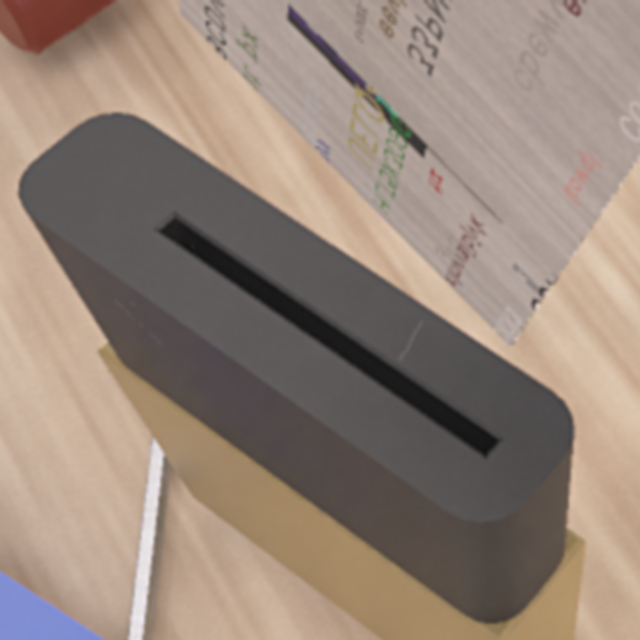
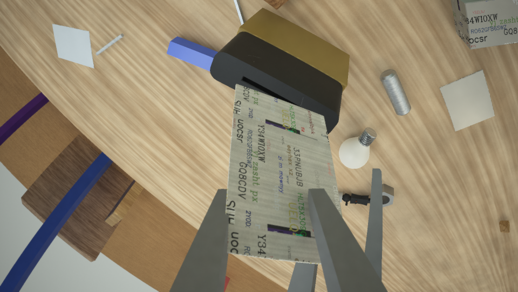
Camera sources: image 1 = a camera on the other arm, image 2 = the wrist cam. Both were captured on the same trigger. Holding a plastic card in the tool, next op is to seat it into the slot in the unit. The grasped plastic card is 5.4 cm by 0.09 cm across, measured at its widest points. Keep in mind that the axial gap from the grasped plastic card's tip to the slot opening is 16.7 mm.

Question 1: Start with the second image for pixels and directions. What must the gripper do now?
Swing the plastic card's rear end 19° left and 4° closer to the camera, pivoting on its tip. Turn it 4° counterclockwise, as seen from its rear end. Move the plastic card 11 mm farther from the camera. Then guide it straight in.
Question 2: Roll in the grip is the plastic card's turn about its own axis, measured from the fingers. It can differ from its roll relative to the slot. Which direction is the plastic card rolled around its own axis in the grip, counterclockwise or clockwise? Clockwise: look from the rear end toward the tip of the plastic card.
Clockwise
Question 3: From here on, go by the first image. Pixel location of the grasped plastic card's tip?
(350, 182)
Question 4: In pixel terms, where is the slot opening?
(322, 329)
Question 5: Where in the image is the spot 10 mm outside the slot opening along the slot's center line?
(308, 282)
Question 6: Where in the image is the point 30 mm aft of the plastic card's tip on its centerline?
(378, 28)
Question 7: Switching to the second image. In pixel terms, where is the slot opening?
(283, 100)
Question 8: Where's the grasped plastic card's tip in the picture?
(282, 100)
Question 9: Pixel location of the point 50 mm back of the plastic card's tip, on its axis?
(288, 179)
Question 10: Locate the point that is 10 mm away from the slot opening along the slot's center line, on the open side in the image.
(279, 109)
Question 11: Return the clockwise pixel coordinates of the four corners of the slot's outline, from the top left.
(243, 76), (324, 120), (321, 123), (241, 80)
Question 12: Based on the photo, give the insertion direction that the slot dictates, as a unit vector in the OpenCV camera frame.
[0.29, -0.64, 0.71]
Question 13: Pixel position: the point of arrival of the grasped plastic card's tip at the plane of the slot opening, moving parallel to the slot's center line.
(289, 86)
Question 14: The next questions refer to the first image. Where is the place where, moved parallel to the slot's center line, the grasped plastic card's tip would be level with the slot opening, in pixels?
(369, 269)
